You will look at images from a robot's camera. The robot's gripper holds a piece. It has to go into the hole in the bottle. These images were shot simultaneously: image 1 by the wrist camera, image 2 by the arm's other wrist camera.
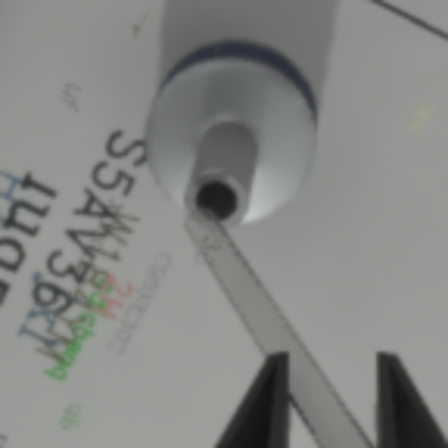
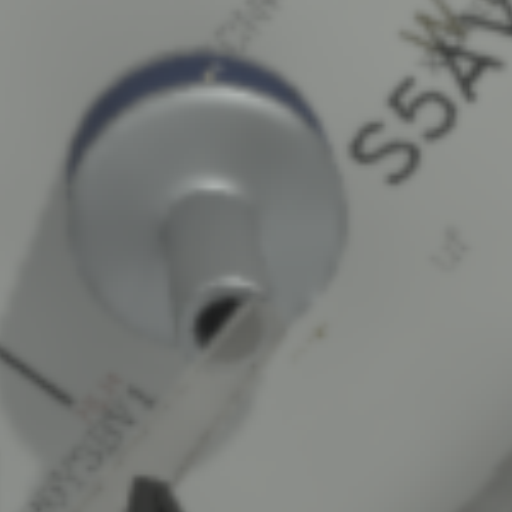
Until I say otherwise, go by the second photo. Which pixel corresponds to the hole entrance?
[228, 330]

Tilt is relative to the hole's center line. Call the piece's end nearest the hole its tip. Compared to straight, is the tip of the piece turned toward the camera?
No

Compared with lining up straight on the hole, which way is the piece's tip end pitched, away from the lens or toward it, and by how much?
Away from the lens, 10°

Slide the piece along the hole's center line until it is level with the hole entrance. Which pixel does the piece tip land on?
[256, 312]

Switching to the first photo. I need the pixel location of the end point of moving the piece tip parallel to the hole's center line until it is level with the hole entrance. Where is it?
[202, 214]

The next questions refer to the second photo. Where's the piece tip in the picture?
[259, 326]

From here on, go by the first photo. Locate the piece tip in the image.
[200, 222]

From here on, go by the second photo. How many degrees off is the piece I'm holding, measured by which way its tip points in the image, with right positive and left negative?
18°

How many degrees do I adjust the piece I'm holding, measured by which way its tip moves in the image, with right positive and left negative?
-18°

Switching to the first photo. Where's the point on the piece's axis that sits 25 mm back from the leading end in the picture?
[235, 277]

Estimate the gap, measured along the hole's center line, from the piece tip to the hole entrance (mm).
3.9

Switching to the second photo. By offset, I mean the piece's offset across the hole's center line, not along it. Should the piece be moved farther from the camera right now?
Yes

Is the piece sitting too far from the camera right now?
No

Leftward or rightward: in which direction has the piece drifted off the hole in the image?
Rightward

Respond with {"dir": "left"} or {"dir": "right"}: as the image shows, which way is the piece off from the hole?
{"dir": "right"}

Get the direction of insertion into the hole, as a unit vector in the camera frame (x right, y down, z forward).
[0.00, -0.25, 0.97]

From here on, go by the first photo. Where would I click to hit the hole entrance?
[216, 201]

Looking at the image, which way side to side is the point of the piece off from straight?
Left

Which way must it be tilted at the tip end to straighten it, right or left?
right
